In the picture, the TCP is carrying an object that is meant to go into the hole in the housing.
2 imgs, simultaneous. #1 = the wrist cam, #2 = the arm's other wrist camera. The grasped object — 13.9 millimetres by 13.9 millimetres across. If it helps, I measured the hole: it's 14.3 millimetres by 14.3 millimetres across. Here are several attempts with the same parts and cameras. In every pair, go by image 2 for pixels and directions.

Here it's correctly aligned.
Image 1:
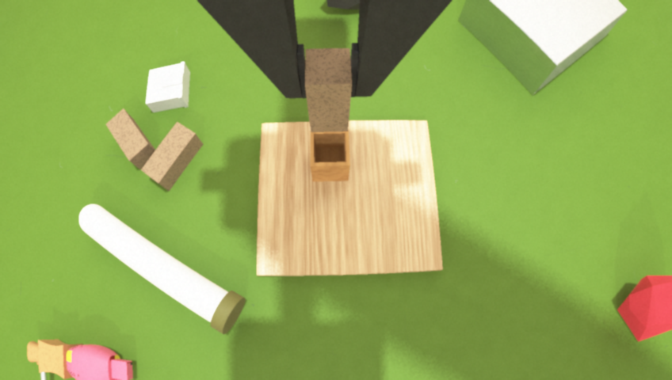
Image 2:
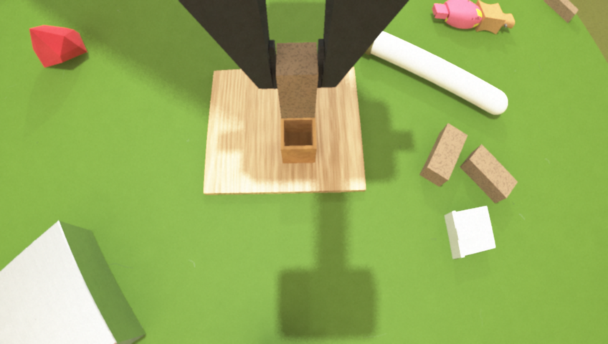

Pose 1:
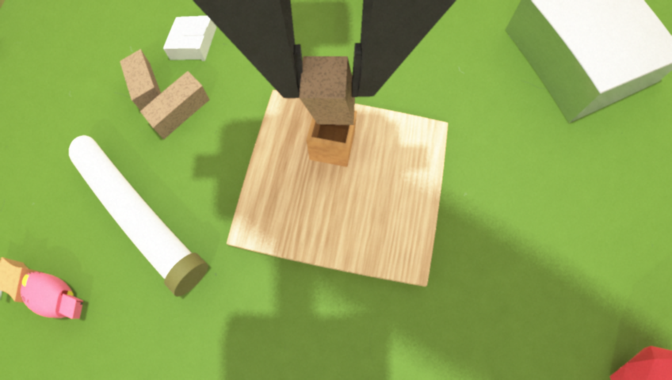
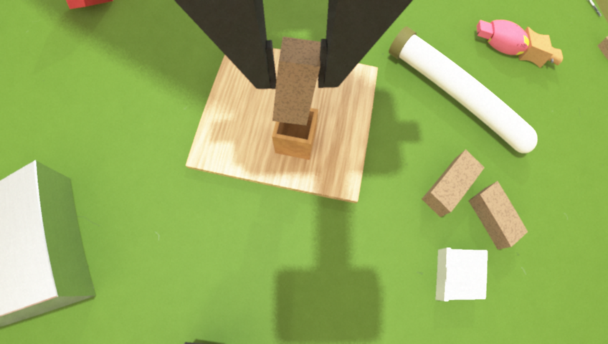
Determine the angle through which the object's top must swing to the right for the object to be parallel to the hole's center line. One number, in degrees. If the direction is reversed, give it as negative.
-8
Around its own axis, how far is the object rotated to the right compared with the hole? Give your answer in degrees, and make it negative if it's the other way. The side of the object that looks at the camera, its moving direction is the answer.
8
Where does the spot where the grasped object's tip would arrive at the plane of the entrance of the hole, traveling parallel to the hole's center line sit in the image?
[291, 124]
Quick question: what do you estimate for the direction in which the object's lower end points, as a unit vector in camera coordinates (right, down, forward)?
[-0.14, 0.51, 0.85]
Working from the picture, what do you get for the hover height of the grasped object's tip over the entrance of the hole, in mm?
13 mm

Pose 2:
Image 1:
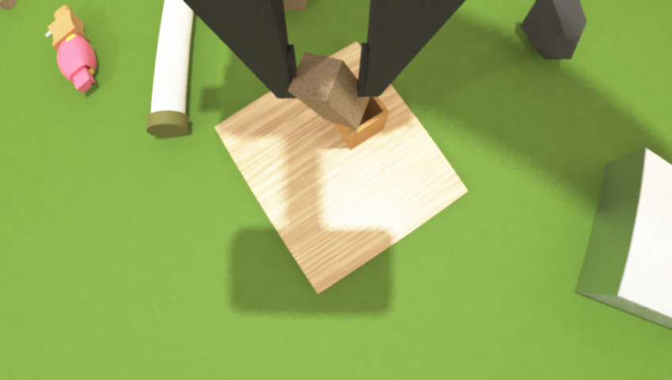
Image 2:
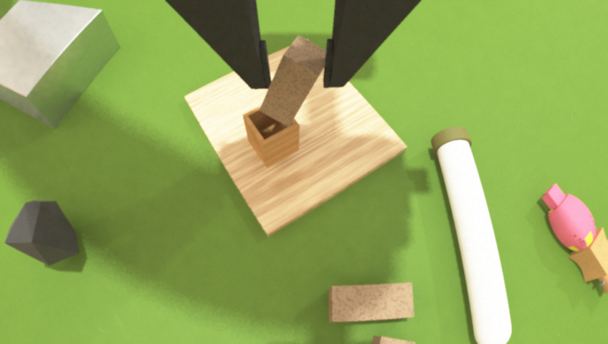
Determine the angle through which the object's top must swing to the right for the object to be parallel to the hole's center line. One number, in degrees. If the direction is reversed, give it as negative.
-19
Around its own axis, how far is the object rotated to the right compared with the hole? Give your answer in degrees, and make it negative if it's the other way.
34
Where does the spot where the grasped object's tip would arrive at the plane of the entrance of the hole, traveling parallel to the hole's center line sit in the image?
[281, 114]
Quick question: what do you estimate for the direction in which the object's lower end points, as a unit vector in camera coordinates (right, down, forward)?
[-0.35, 0.44, 0.83]
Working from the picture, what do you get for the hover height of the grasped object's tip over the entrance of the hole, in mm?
5 mm

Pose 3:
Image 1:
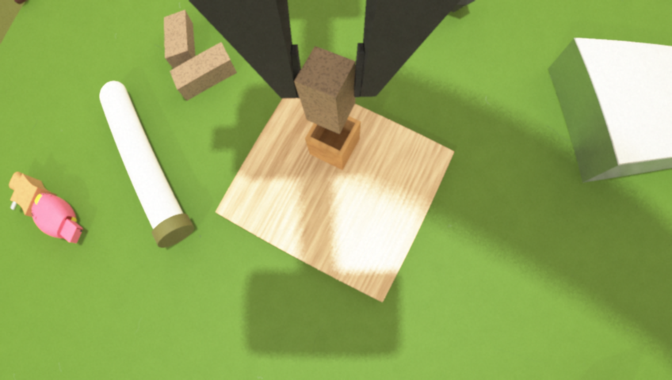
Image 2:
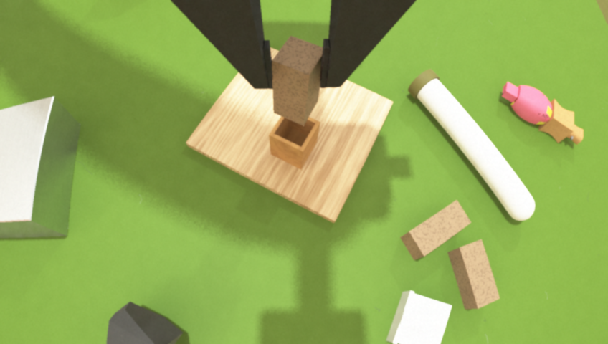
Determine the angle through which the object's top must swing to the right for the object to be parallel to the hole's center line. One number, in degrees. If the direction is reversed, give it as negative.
-1
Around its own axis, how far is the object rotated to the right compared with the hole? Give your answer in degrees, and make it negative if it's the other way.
2
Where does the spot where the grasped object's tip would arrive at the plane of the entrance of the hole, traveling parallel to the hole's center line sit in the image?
[294, 128]
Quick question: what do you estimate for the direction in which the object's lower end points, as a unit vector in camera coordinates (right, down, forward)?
[-0.06, 0.41, 0.91]
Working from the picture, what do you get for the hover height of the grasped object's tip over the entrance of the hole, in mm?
18 mm

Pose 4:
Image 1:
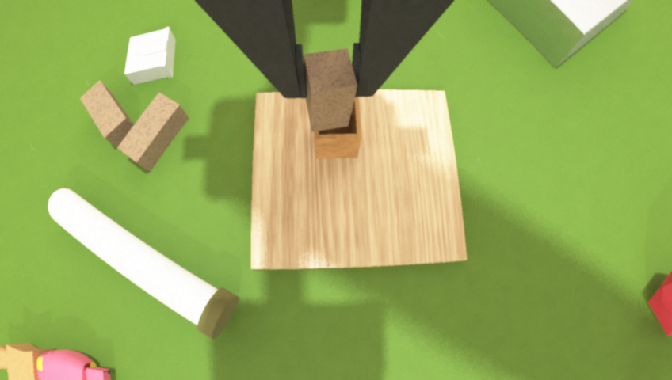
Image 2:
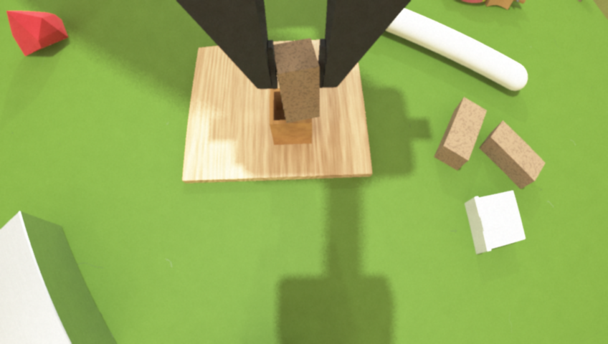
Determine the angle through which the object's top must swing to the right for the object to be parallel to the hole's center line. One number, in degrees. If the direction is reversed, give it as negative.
2
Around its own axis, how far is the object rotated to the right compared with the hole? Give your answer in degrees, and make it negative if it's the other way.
9
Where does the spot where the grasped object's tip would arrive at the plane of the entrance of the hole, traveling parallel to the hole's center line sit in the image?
[300, 107]
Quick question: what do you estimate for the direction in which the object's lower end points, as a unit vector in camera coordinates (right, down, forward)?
[0.04, 0.38, 0.92]
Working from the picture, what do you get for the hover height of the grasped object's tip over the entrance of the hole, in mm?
1 mm
